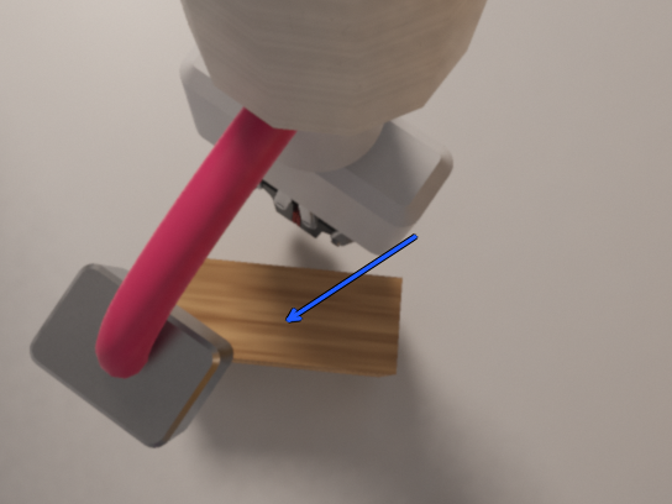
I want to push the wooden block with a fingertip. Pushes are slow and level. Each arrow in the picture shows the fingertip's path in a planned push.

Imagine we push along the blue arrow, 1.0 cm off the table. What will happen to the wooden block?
It slides, and turns clockwise by about 30° (seen from above).
